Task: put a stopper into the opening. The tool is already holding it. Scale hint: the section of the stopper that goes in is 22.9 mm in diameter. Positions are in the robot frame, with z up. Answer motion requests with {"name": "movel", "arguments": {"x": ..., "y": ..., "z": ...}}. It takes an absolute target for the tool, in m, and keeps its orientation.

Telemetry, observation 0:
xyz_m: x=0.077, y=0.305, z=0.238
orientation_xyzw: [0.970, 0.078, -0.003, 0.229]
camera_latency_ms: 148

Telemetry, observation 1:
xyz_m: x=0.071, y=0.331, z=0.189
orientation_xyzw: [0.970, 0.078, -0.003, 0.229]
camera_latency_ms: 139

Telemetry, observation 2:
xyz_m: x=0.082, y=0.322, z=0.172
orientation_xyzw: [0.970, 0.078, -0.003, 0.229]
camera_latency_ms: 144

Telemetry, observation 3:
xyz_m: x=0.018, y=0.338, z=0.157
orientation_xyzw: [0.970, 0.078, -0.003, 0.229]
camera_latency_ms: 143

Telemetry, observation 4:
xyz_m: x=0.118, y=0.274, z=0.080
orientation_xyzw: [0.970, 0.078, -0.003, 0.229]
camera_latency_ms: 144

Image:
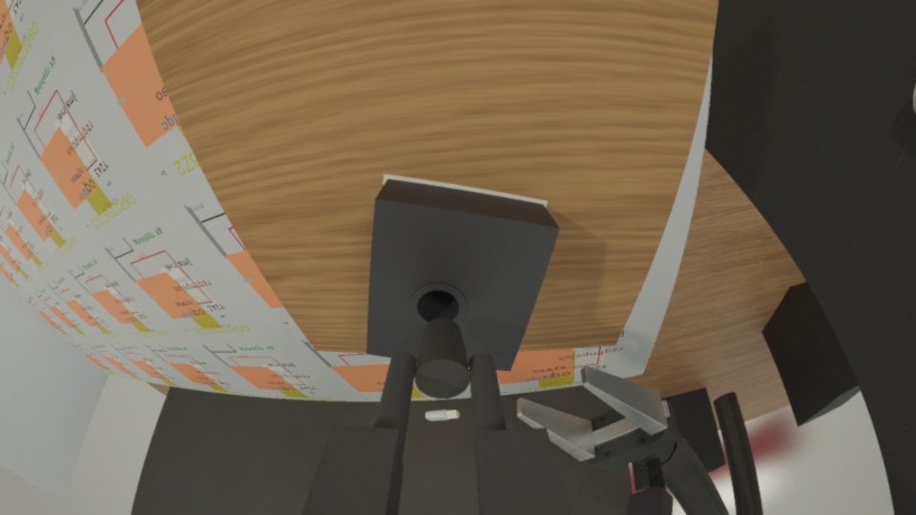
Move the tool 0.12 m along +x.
{"name": "movel", "arguments": {"x": 0.238, "y": 0.274, "z": 0.080}}
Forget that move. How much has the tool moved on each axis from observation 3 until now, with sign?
x=0.100, y=-0.064, z=-0.077
